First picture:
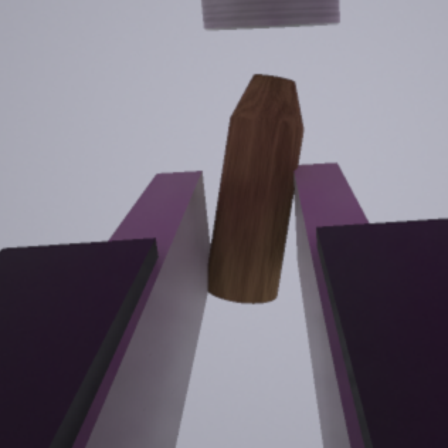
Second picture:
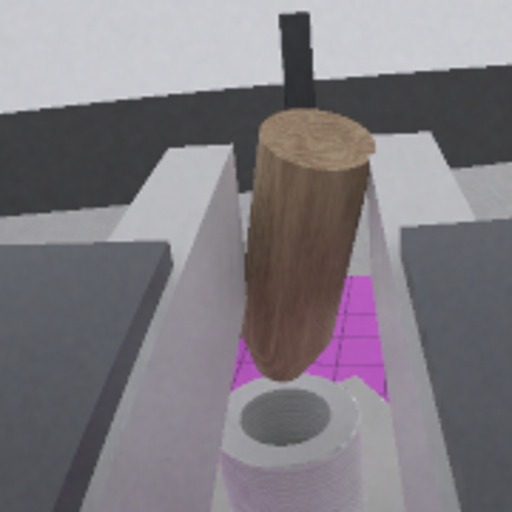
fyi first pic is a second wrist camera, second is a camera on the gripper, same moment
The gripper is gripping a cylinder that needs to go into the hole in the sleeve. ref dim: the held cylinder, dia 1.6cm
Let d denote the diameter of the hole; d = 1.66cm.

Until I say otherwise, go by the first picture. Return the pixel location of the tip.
(274, 78)

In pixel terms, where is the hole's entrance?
(272, 27)

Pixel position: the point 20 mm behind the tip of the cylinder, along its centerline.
(259, 172)

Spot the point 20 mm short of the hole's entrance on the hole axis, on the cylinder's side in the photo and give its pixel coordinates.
(277, 125)

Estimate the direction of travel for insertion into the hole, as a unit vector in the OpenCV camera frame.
[-0.04, -0.95, -0.30]

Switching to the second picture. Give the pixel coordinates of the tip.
(280, 362)

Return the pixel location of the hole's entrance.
(285, 415)

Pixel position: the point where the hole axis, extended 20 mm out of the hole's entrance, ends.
(272, 323)

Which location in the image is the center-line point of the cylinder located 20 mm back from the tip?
(293, 279)

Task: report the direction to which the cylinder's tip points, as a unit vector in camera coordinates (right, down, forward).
[-0.19, 0.85, 0.49]

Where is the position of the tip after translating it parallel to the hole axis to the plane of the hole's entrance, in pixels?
(286, 407)

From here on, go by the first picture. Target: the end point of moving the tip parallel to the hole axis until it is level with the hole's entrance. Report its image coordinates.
(271, 27)

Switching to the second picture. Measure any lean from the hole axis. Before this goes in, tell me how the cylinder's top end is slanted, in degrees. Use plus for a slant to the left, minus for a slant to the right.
-11°

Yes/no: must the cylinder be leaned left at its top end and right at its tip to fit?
yes

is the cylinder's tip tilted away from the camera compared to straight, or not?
yes

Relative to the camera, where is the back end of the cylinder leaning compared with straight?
Toward the camera

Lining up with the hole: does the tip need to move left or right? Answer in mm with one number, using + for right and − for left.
0

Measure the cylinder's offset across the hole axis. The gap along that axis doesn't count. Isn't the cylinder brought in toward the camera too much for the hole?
No

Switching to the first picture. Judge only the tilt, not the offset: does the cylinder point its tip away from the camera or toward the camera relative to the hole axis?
Away

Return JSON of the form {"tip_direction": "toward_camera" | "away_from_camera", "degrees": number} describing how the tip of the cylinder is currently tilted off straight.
{"tip_direction": "away_from_camera", "degrees": 14}

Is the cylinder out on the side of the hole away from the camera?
Yes

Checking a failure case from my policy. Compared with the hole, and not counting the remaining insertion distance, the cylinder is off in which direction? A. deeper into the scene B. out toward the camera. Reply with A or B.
A
